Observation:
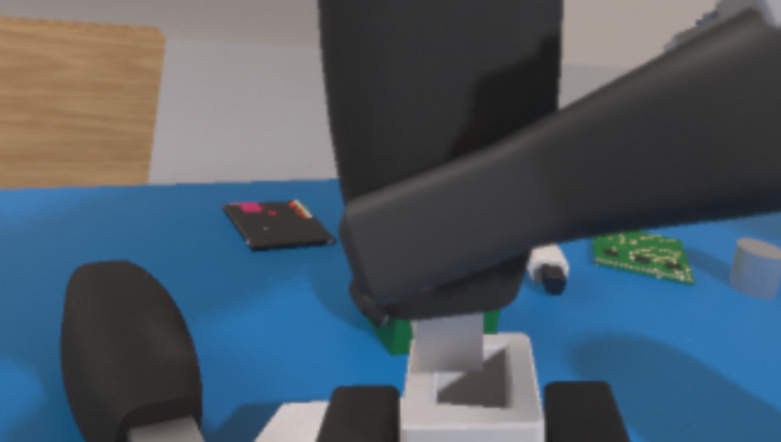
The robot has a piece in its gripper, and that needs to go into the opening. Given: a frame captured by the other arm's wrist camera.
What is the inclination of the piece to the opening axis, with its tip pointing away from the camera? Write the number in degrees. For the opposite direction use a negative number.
11

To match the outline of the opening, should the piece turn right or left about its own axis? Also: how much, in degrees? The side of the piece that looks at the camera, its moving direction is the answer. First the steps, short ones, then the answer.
Across its tip, its midline runs from (416, 346) to (472, 339)
Matched to the opening, that would run from (415, 343) to (472, 341)
So it's rolled about 9° right
So: 9° left

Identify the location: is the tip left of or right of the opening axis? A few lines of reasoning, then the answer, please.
Tip at (444, 342), opening at (471, 374)
Gap along the axis ≈ 3.4 mm
Pushed straight in, it lands at (444, 368)
Its miss has a component of 26.2 px left
Scale that way ≈ 7.66 px/mm
Offset = 26.2 / 7.66 = 3.4 mm
So: left

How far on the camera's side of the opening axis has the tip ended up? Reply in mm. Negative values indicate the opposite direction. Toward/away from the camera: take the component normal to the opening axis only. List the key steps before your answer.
Tip at (444, 342), opening at (471, 374)
Gap along the axis ≈ 3.4 mm
Pushed straight in, it lands at (444, 368)
Its miss has a component of 6.9 px away from the camera
Scale that way ≈ 3.86 px/mm
Offset = 6.9 / 3.86 = 1.8 mm
So: -1.8
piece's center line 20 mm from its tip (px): (440, 203)
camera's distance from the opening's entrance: 11.2 cm
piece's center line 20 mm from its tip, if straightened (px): (441, 192)
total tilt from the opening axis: 11°
